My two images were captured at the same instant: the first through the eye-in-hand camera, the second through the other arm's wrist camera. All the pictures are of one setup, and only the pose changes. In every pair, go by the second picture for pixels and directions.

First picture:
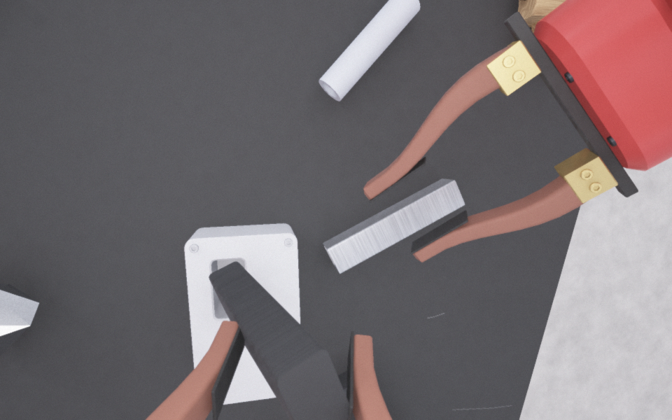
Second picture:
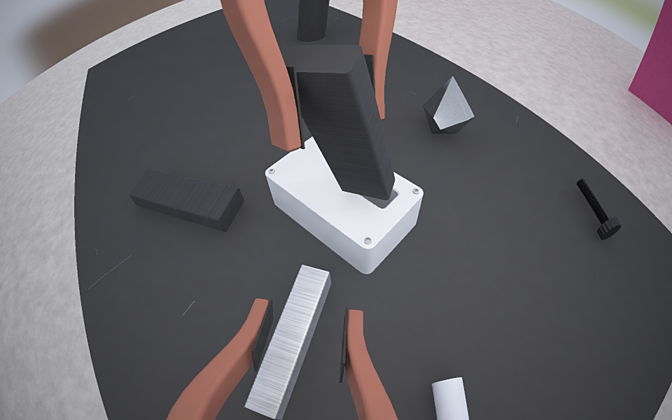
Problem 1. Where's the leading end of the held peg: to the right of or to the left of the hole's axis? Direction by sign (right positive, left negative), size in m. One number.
-0.0024
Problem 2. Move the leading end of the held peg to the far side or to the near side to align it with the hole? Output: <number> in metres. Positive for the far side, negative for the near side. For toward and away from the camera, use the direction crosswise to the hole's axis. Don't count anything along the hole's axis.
0.0027

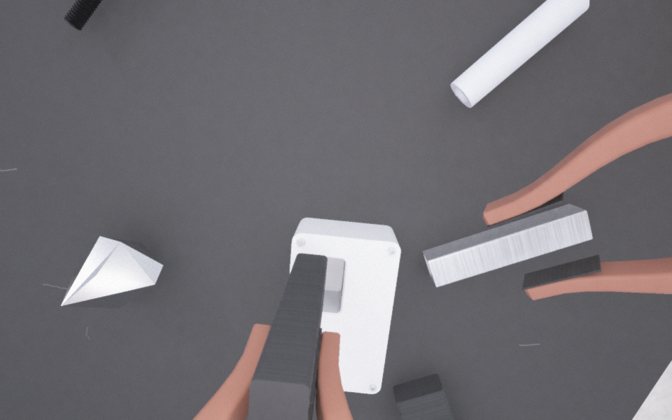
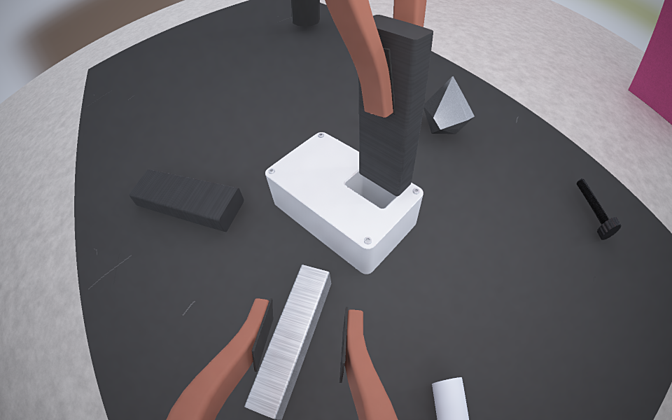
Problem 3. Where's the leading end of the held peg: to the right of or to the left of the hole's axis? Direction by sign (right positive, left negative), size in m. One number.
0.0094
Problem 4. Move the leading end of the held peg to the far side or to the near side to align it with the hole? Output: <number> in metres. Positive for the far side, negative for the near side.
-0.0063

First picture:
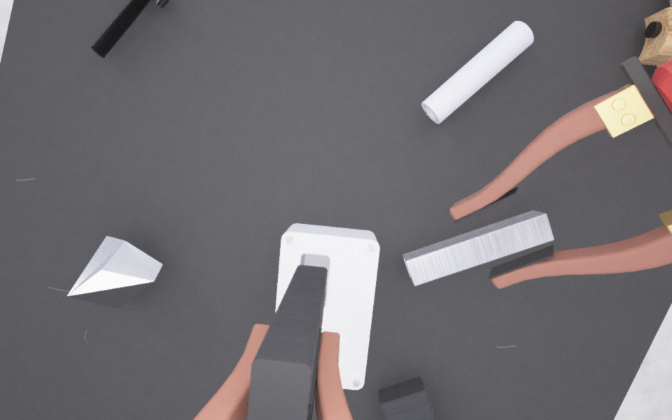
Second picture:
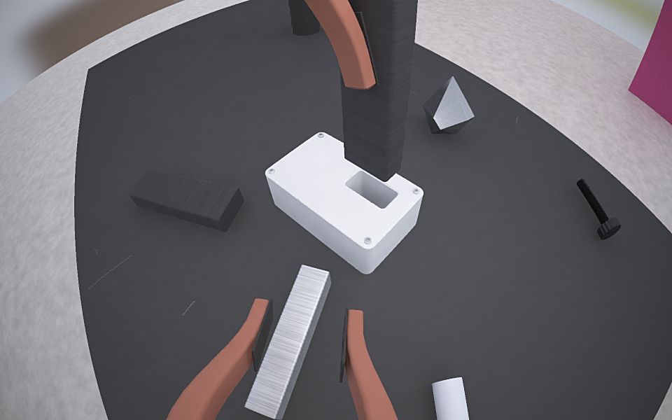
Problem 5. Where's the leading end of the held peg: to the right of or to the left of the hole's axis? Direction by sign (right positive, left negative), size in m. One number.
0.0000
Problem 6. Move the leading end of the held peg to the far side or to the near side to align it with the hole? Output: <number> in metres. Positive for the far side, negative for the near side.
0.0000

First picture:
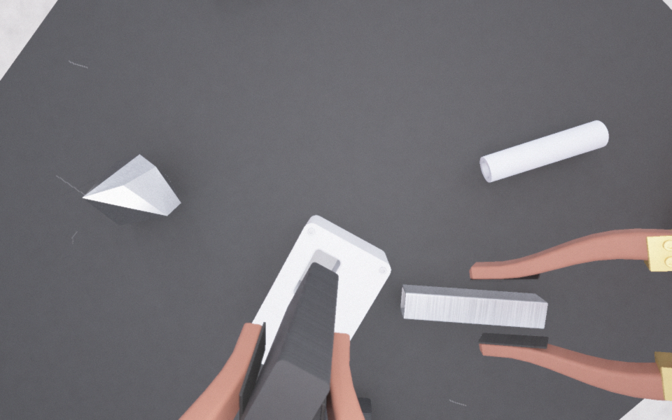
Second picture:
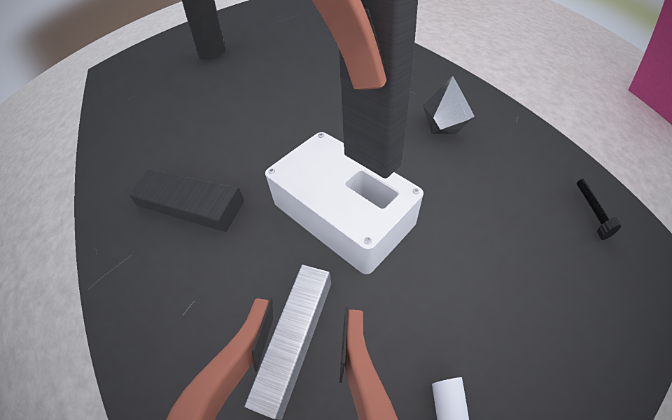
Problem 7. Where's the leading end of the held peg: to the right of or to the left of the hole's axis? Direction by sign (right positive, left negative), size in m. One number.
0.0000
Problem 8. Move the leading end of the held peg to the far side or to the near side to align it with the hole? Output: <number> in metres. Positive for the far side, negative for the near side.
0.0000

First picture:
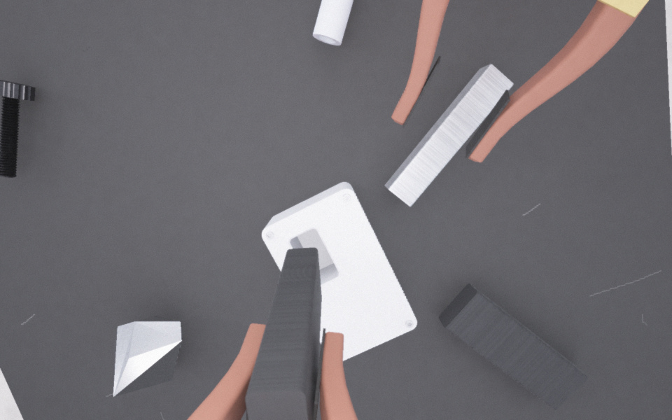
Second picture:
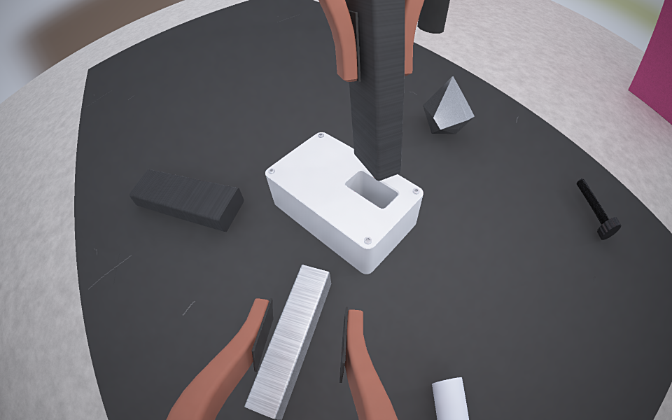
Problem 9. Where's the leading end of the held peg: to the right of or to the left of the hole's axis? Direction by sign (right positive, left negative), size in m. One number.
0.0028
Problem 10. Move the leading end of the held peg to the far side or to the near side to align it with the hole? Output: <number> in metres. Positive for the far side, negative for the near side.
-0.0058
